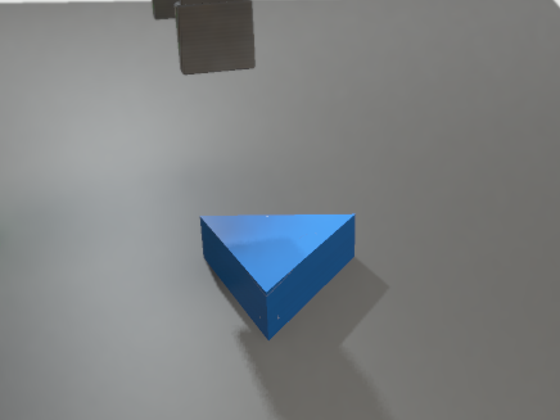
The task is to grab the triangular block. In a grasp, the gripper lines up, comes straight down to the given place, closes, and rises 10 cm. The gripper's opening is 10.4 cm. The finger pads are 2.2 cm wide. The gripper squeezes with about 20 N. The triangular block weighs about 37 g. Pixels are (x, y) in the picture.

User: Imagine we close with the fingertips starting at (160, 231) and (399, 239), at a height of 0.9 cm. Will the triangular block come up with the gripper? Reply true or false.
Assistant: true
